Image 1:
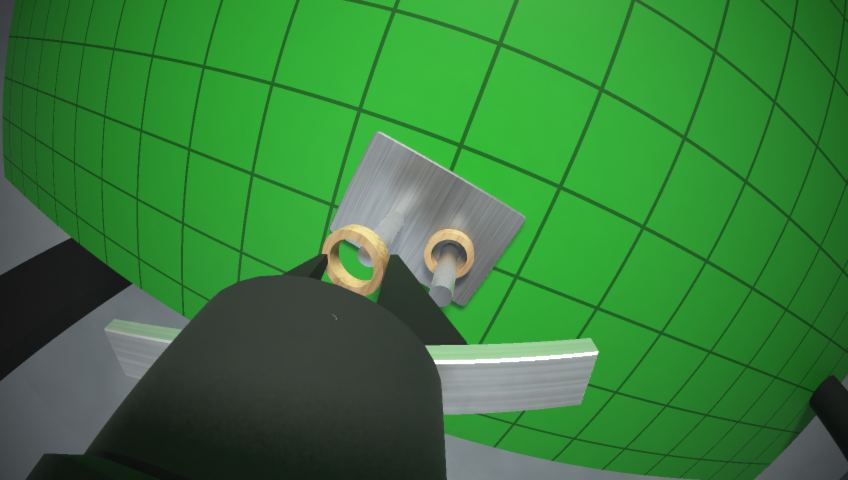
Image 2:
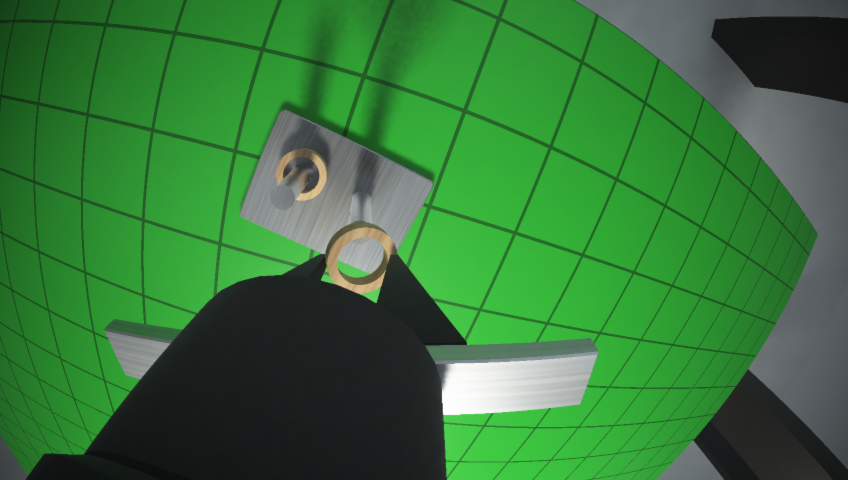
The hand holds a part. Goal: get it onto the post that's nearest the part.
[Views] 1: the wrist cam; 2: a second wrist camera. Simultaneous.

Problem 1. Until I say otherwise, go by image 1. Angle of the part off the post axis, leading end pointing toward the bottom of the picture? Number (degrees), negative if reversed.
0.8
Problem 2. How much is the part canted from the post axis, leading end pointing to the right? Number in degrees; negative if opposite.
12.8
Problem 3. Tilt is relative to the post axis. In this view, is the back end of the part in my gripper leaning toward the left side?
Yes
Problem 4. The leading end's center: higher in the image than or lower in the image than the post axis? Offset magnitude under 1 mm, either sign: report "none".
higher
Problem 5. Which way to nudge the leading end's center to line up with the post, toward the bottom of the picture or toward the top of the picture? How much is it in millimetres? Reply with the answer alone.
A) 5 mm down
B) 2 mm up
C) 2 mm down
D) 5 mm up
A
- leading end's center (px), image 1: [359, 257]
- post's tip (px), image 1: [369, 255]
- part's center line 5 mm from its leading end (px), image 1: [352, 262]
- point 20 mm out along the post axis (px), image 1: [353, 277]
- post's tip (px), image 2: [359, 232]
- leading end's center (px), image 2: [359, 254]
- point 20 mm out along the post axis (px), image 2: [358, 252]
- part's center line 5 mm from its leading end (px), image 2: [362, 260]
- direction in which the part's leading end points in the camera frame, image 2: [-0.36, -0.36, 0.86]
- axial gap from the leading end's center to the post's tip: 12 mm
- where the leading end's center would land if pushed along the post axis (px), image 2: [360, 242]
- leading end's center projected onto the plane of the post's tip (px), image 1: [368, 245]
